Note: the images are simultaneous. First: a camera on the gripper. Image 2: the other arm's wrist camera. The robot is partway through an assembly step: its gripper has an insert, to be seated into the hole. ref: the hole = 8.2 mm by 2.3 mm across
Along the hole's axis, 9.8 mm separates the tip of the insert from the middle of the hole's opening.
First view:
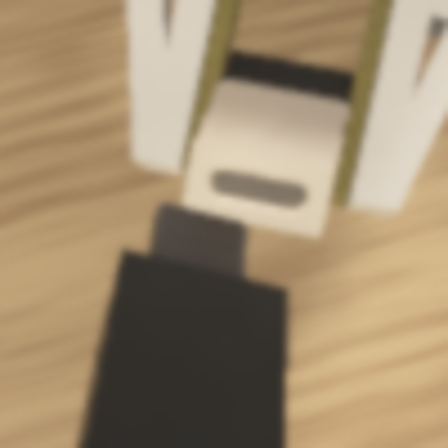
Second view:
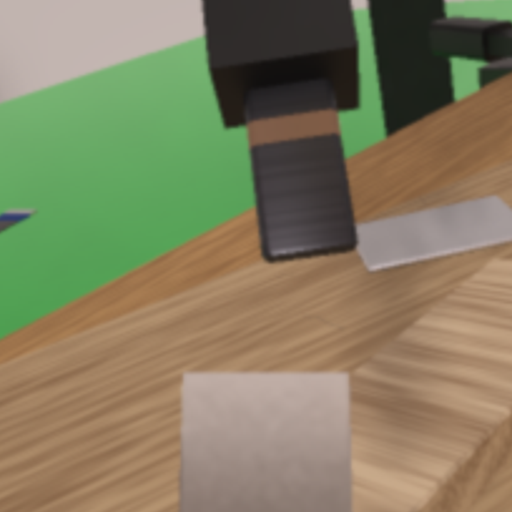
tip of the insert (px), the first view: (201, 220)
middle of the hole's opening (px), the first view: (257, 190)
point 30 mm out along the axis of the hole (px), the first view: (203, 362)
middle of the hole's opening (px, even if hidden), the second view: (266, 381)
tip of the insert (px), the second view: (310, 253)
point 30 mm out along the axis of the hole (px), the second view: (266, 33)
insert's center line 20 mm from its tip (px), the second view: (281, 39)
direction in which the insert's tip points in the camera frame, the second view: [0.11, 0.92, -0.37]
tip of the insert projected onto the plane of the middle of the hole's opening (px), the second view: (312, 379)
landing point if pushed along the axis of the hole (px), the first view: (219, 172)
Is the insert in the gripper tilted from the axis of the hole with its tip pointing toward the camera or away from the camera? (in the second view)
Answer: toward
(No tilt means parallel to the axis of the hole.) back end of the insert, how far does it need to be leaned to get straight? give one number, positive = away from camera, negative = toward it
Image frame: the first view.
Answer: -3°
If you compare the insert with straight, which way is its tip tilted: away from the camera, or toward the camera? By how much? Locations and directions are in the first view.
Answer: Toward the camera, 3 degrees
